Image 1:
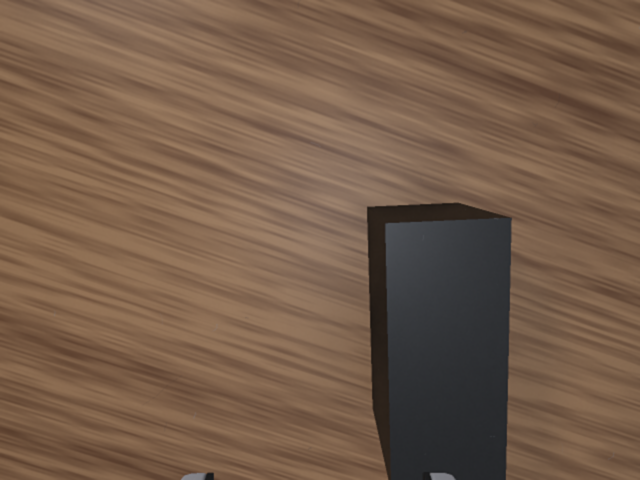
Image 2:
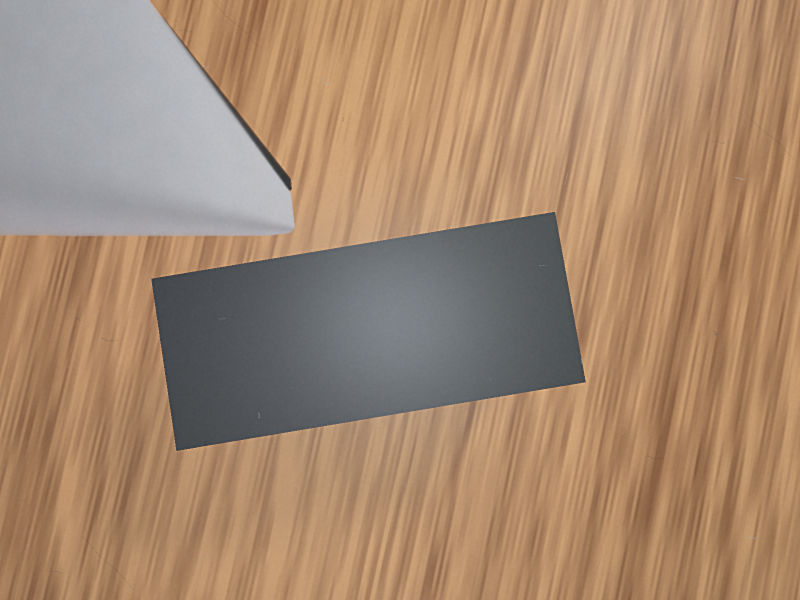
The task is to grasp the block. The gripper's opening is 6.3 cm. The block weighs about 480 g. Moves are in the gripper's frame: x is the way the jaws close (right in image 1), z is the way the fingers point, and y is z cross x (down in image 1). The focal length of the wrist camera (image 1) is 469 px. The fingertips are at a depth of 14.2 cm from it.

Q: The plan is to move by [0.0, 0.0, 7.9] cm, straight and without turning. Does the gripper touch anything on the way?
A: Yes

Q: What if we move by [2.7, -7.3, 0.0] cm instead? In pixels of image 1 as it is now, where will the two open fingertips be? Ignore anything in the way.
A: [302, 243] and [528, 243]

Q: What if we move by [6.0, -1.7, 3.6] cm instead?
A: [395, 374] and [564, 373]

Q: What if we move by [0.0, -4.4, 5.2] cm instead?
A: [239, 292] and [397, 292]

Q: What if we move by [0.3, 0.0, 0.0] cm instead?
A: [225, 479] and [433, 479]

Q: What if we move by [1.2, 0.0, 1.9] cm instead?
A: [261, 442] and [445, 442]
